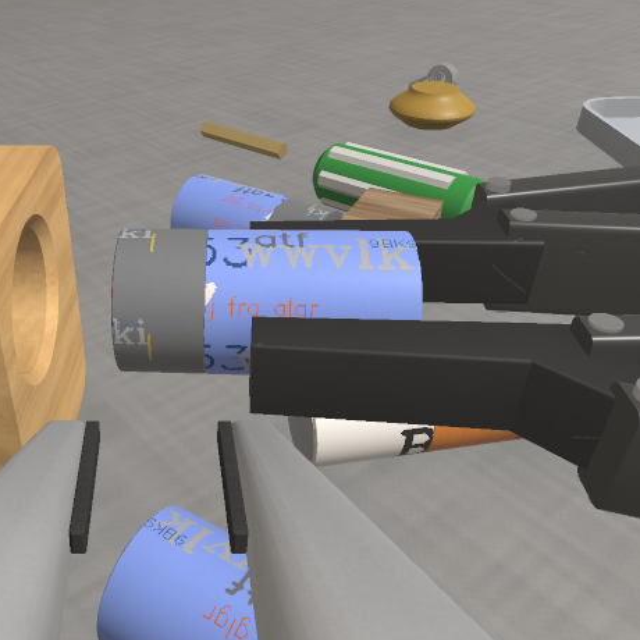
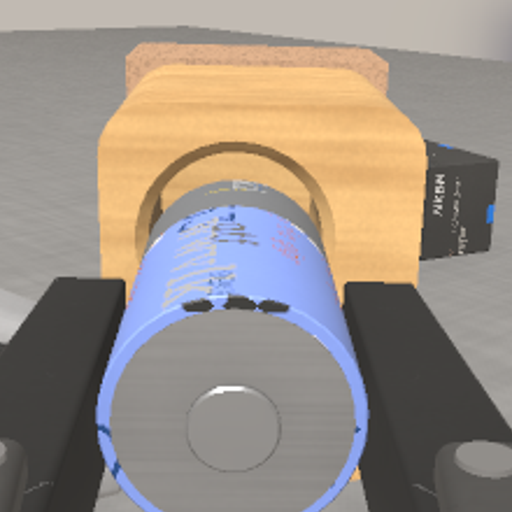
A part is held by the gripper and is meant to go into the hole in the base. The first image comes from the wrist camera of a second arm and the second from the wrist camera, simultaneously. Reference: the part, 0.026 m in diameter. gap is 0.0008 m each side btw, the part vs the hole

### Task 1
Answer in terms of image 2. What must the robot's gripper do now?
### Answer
It's lined up and straight, so guide it straight in.
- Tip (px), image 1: (122, 300)
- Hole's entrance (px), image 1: (37, 300)
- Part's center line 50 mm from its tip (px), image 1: (403, 305)
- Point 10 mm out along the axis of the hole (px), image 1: (91, 301)
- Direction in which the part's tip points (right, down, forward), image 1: [-0.99, -0.02, 0.10]
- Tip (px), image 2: (235, 269)
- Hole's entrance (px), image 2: (235, 242)
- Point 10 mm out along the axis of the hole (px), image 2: (235, 260)
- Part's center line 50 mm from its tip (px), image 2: (233, 425)
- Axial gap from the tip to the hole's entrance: 15.8 mm
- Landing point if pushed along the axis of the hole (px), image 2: (235, 239)
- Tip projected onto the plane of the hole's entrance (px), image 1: (37, 298)
